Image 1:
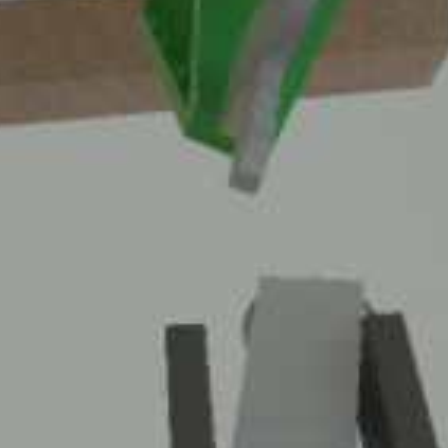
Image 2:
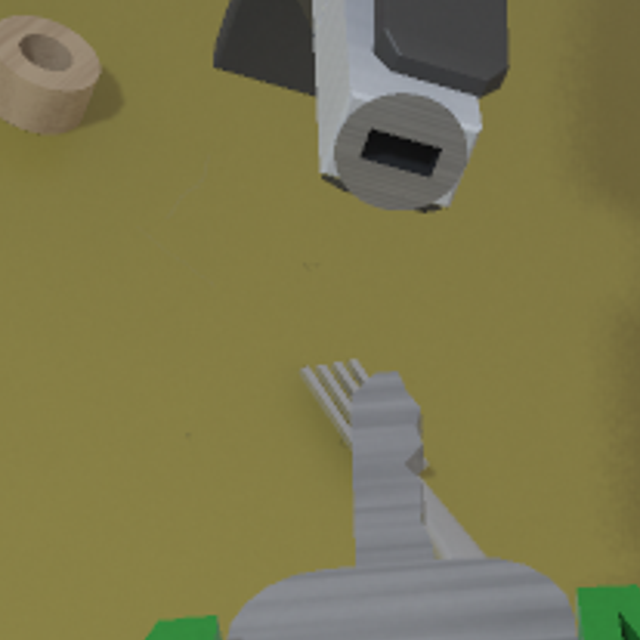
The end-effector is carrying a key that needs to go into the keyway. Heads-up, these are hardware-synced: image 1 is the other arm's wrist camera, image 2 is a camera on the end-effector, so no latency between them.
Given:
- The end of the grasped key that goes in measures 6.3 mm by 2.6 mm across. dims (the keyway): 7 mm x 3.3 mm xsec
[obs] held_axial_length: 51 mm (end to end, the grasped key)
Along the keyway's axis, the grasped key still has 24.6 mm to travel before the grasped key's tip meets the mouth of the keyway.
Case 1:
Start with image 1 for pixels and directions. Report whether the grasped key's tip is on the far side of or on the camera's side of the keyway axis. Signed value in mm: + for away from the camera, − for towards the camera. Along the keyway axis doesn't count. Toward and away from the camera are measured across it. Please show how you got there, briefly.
Image 1: tip at (247, 182), keyway at (311, 334)
Image 2: tip at (387, 384), keyway at (400, 153)
Let g be the gap along the axis, d the offset away from image 1's camera, and s the offset to the right in image 1
s ≈ -8.1 mm
In image 1 it looks 14.8 mm out along the axis: 0.61 g - 0.79 d - 0.04 s = 14.8
In image 2 it looks -3.1 mm across the axis (right is positive): -0.96 d + 0.29 s = -3.1
Solving: g = 24.7 mm, d = 0.8 mm
So: 0.8

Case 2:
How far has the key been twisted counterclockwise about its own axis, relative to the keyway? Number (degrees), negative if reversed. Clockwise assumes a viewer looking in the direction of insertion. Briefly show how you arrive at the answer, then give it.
Across its tip, its midline runs from (236, 177) to (259, 186)
Matched to the keyway, that would run from (235, 181) to (260, 182)
So it's rolled about 24° counterclockwise
So: 24

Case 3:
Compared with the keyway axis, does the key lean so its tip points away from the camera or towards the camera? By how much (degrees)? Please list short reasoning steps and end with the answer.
Tip at (247, 182)
30 mm back along its center line: (270, 51)
If it were straight, that would be at (272, 48)
The difference has a component of 3.1 px away from the camera
At about 7.66 px/mm, that's 3.1 / 7.66 = 0.4 mm
Its back end leans asin(0.4 / 30) = 1° that way, so its tip points towards the camera
So: 1° towards

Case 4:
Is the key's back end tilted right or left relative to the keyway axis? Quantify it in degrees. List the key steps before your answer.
Tip at (247, 182)
30 mm back along its center line: (270, 51)
If it were straight, that would be at (272, 48)
The difference has a component of 1.7 px left
At about 8.44 px/mm, that's 1.7 / 8.44 = 0.2 mm
Its back end leans asin(0.2 / 30) = 0° that way
So: 0°
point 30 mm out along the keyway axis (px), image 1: (330, 159)
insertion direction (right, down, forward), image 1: [-0.14, 0.60, -0.79]
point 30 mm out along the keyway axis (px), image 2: (419, 346)
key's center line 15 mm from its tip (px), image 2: (393, 497)
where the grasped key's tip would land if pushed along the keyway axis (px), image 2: (375, 225)
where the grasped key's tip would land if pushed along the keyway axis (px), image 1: (219, 328)
